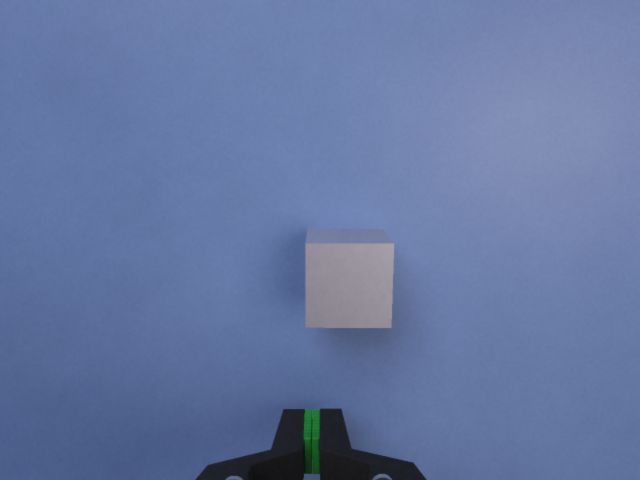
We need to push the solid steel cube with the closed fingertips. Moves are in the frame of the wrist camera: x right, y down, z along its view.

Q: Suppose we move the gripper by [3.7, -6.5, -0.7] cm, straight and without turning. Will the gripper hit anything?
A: Yes.

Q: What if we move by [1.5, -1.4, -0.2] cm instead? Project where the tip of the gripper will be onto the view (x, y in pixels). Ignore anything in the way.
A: [358, 385]

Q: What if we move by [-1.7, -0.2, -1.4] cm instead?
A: [255, 436]

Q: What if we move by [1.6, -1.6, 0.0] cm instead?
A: [359, 377]
